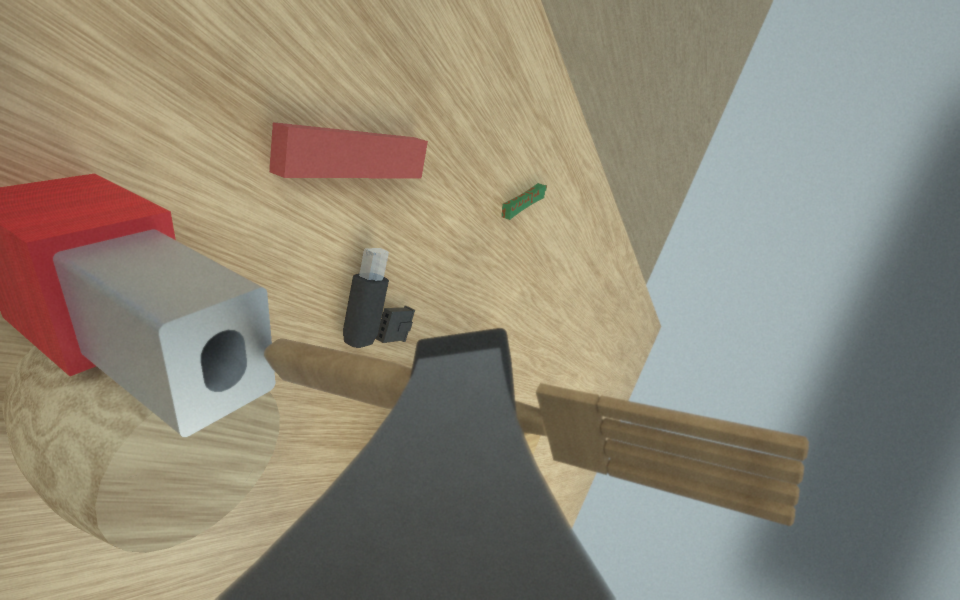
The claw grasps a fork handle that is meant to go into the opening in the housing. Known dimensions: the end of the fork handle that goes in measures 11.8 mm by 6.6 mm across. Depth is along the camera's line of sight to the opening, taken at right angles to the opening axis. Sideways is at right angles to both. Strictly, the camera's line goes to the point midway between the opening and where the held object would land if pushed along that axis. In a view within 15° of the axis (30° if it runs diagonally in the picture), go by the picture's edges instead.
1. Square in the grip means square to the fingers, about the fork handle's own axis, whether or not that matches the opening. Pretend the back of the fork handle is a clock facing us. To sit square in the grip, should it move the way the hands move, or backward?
It should move the way the hands move, 8.7°.
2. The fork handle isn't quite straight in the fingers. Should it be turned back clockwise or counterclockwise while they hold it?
It should be turned back clockwise, 8.7 degrees.
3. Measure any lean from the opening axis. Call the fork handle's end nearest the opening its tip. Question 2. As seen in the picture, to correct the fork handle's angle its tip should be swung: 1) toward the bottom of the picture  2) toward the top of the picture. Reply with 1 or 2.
2
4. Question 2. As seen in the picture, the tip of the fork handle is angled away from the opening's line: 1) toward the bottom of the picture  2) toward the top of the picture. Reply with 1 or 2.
1
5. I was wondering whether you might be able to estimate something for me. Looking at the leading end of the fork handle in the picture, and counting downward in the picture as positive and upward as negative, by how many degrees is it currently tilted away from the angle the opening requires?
+11.5°
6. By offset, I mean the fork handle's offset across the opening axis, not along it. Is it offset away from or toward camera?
Away
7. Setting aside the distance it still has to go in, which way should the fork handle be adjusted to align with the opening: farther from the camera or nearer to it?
Nearer
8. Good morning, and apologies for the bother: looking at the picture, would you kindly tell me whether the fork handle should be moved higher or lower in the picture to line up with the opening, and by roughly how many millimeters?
Lower, by 7 mm
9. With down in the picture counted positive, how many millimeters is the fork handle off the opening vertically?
-7 mm
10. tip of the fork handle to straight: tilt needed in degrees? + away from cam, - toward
-9.3°
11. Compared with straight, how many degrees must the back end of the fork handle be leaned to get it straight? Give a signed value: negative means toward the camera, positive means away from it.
+9.3°
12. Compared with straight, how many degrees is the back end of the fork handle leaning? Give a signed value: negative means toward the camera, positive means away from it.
-9.3°
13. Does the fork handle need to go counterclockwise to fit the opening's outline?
No
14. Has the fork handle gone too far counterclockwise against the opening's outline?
Yes
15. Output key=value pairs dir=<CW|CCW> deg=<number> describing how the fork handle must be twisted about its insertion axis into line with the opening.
dir=CW deg=17.0
